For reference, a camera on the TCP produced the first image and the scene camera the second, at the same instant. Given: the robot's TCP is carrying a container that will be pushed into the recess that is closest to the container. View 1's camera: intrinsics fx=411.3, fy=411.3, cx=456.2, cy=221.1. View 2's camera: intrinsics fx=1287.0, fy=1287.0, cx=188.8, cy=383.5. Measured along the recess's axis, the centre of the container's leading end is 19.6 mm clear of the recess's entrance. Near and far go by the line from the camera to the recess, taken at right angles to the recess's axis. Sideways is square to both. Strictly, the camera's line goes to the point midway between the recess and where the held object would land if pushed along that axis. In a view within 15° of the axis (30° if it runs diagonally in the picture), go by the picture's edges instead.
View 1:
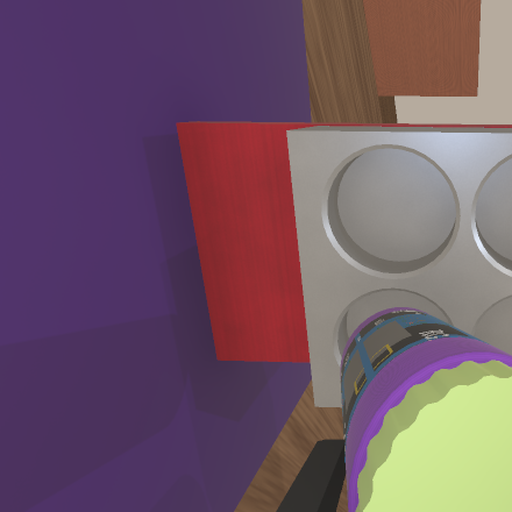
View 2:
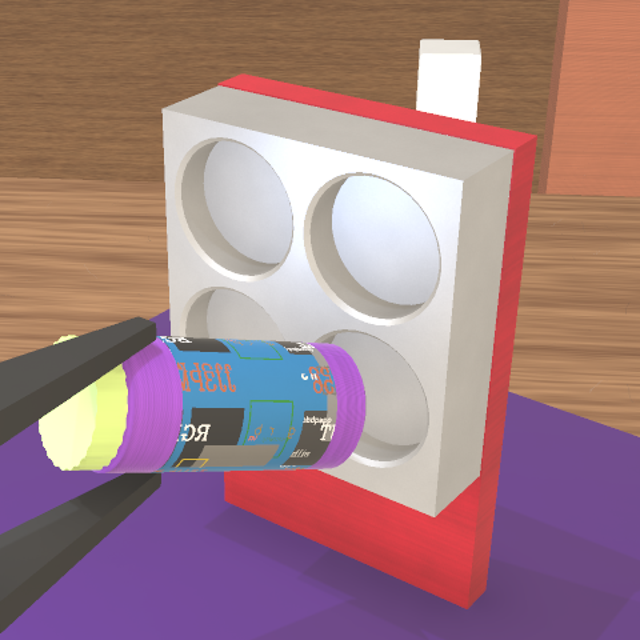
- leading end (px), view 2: (329, 406)
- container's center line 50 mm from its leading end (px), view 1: (421, 397)
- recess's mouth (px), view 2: (362, 399)
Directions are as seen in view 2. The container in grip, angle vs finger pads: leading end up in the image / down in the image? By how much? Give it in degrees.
down, 17 degrees
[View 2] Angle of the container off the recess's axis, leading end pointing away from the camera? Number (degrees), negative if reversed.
-1
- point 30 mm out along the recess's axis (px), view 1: (383, 386)
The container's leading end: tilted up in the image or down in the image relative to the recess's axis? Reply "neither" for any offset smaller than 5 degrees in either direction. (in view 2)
down
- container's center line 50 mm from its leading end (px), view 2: (226, 405)
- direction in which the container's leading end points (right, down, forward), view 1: [-0.28, 0.10, 0.95]
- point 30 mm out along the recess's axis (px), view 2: (321, 430)
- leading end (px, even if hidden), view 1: (398, 364)
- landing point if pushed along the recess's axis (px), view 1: (405, 339)
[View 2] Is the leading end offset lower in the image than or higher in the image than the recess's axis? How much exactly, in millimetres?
higher, 6.1 mm
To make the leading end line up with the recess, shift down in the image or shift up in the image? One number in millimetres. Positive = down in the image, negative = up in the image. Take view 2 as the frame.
6.1
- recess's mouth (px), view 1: (395, 346)
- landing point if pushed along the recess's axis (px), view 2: (355, 386)
